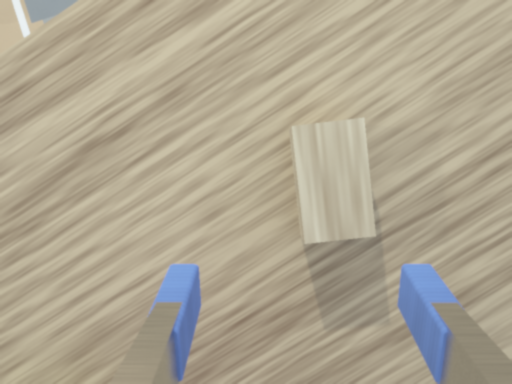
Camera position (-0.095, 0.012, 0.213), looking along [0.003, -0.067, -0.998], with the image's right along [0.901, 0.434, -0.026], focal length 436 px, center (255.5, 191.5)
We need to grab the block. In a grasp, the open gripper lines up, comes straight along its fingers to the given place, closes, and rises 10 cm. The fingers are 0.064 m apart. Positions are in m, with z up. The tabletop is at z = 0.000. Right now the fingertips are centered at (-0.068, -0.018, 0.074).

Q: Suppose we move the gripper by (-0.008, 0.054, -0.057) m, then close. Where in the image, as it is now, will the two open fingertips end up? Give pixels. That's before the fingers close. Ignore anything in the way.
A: (255, 135) and (399, 134)

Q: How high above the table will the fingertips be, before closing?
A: 0.017 m

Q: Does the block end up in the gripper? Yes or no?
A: Yes

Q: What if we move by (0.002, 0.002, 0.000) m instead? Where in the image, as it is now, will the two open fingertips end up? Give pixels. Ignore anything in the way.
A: (209, 284) and (408, 284)
